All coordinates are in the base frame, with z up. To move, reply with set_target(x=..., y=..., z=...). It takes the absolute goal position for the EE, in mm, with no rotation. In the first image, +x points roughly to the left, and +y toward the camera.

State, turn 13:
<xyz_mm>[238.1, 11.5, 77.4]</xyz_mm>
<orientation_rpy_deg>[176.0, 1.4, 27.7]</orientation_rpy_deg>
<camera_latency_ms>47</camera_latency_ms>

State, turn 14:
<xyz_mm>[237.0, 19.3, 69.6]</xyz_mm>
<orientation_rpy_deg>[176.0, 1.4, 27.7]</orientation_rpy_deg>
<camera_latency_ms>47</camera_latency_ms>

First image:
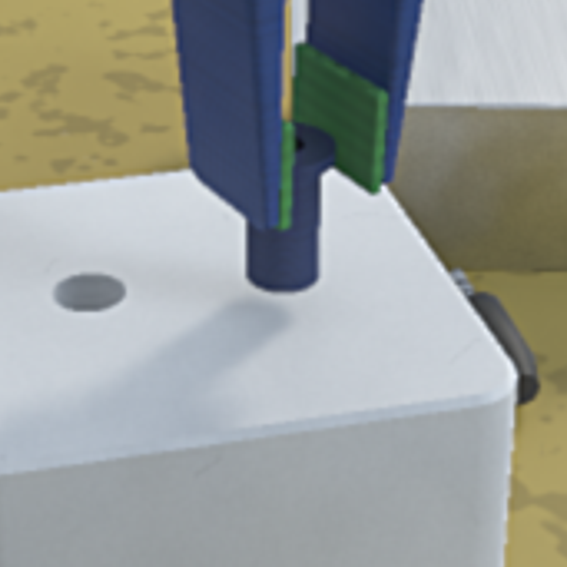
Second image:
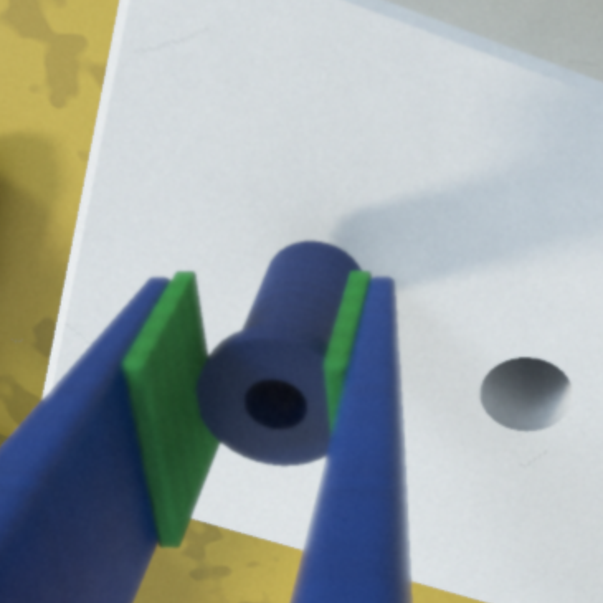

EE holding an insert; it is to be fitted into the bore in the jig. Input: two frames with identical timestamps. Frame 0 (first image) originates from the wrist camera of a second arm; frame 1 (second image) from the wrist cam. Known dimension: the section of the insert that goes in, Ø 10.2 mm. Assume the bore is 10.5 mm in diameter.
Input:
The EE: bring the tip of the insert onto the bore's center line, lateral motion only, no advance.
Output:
set_target(x=263.6, y=14.5, z=69.6)

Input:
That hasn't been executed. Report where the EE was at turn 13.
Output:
[238.1, 11.5, 77.4]
